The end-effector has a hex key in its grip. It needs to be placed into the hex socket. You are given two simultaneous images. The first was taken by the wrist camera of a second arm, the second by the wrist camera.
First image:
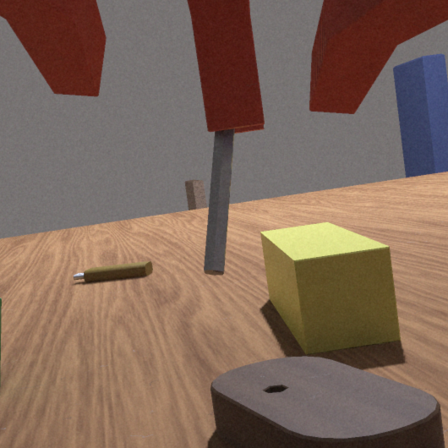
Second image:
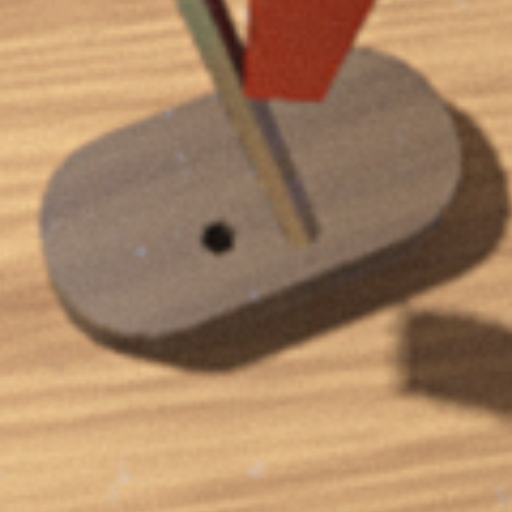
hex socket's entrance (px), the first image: (275, 388)
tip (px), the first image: (213, 273)
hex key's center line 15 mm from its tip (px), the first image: (219, 193)
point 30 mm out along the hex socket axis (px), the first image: (254, 234)
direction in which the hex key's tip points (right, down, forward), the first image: [-0.07, 0.97, -0.25]
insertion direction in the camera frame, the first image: [0.14, 0.99, 0.09]
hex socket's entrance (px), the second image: (219, 237)
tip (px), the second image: (303, 234)
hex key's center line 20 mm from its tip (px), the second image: (252, 119)
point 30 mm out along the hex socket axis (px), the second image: (237, 135)
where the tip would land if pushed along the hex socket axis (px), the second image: (278, 305)
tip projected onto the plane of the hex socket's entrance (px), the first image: (232, 406)
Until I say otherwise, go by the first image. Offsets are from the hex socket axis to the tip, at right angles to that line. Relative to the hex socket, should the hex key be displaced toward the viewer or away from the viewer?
Away from the viewer
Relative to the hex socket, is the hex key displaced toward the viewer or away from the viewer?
Toward the viewer
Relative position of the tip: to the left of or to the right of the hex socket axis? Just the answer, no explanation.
left
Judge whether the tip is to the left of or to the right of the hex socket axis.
left
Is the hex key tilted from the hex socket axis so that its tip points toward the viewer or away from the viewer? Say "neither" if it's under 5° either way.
toward
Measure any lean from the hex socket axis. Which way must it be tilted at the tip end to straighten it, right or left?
right
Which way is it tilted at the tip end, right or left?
left
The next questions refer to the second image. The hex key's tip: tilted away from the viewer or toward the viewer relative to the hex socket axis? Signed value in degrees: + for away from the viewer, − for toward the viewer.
-7.4
